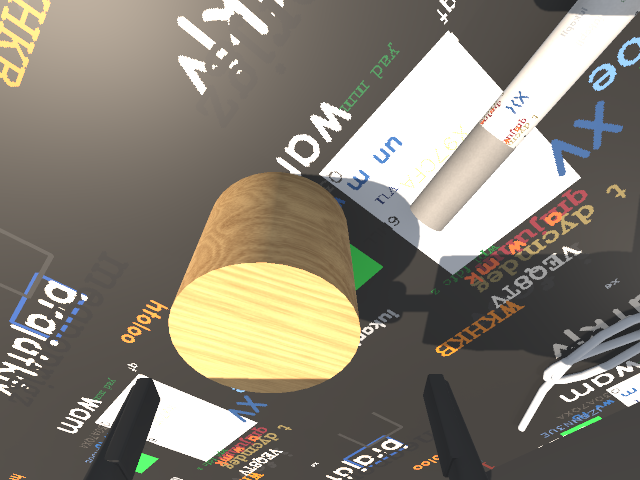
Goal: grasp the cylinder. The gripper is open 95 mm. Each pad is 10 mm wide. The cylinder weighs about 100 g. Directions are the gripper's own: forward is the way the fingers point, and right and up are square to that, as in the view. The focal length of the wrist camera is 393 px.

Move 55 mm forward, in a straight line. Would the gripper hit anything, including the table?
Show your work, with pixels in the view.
Path of the gripper's tip: (291, 386) to (296, 283)
Height above the table: 60 mm to 5 mm
Nothing is in the way.
Answer: No

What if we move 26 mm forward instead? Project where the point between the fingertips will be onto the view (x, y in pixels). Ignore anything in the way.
(294, 331)

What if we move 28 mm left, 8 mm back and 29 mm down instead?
(221, 451)

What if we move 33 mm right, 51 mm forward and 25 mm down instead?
(365, 324)

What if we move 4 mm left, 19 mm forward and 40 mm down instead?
(289, 402)

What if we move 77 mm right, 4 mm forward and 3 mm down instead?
(500, 377)

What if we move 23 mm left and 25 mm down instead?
(234, 426)
